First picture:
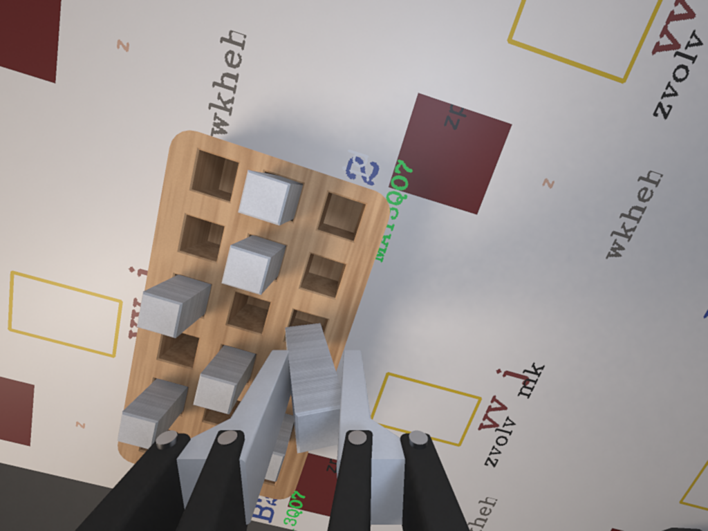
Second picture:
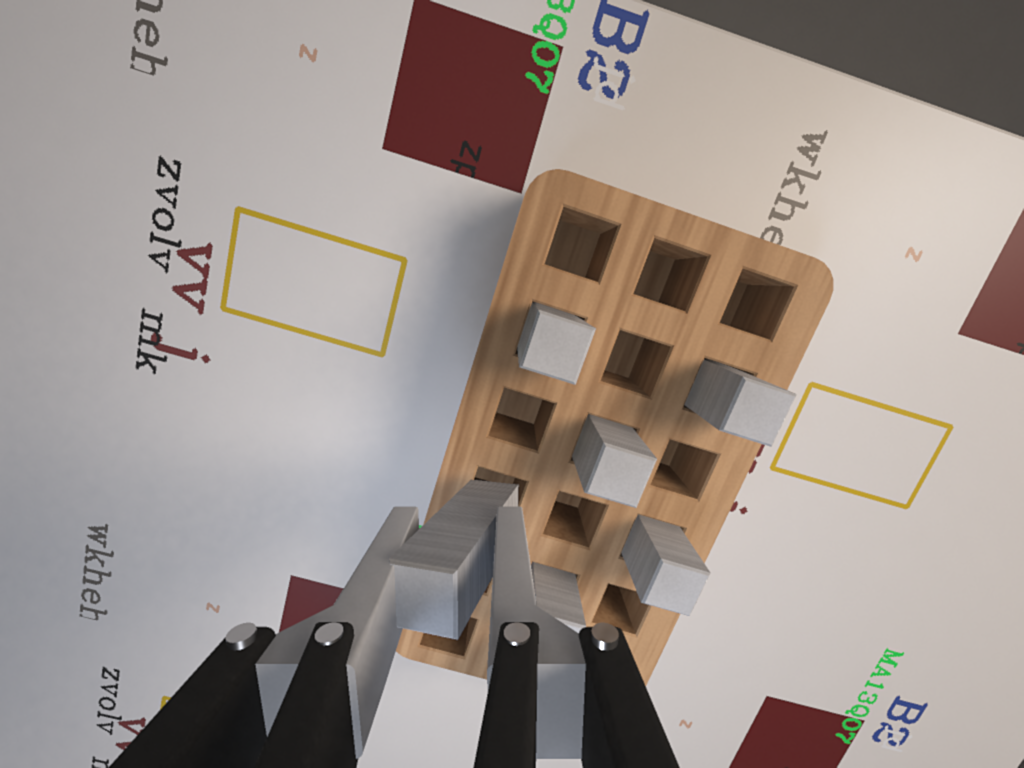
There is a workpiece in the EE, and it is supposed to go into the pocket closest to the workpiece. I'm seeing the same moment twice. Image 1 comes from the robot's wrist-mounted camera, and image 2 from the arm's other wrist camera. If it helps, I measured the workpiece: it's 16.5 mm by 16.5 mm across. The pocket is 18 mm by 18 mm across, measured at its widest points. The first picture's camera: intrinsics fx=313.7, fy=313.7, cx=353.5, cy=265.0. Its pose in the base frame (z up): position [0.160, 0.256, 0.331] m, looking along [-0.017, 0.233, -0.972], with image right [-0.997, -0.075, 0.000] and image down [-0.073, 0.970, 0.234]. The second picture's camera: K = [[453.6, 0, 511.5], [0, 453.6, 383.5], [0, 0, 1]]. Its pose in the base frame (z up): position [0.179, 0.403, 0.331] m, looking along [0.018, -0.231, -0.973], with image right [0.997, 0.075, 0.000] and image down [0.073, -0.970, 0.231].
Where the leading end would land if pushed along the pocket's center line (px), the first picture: [305, 332]
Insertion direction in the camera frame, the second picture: [0.00, -0.23, 0.97]
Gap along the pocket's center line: 7.6 mm
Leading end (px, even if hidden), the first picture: [303, 339]
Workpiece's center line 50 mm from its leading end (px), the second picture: [431, 587]
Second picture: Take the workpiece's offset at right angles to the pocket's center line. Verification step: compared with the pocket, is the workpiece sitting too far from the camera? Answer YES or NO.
NO
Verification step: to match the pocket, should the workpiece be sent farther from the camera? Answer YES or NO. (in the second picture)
YES
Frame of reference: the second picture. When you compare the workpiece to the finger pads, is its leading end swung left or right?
Right
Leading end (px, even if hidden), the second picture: [494, 504]
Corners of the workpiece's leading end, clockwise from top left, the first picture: [286, 327], [318, 324], [319, 350], [288, 354]
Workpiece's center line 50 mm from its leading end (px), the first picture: [319, 418]
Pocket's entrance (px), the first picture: [306, 330]
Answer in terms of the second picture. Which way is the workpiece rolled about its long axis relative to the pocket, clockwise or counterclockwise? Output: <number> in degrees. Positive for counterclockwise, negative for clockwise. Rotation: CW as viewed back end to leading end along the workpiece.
18
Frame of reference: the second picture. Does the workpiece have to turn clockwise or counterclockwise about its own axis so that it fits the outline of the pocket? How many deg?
Clockwise, 18°
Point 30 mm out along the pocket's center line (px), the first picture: [295, 362]
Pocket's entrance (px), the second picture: [494, 497]
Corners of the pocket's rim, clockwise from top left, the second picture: [477, 467], [527, 481], [511, 525], [463, 511]
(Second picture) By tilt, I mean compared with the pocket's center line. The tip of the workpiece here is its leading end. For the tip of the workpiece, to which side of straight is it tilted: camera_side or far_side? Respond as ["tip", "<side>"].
["tip", "far_side"]
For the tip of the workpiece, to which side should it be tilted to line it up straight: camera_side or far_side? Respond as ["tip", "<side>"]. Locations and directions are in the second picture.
["tip", "camera_side"]
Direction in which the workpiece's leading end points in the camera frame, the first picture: [-0.26, -0.32, 0.91]
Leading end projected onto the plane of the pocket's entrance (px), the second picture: [495, 494]
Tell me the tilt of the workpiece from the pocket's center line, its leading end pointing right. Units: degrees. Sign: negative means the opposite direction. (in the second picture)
15
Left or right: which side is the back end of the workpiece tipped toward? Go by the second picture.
Left
